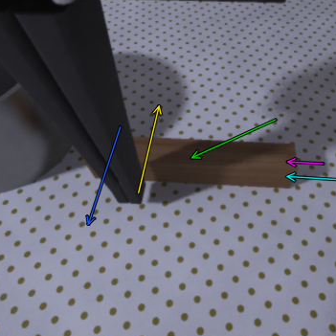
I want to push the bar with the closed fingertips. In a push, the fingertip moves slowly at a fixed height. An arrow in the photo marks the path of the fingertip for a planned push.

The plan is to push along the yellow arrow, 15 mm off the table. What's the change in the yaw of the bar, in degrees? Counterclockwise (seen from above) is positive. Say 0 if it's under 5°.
-47
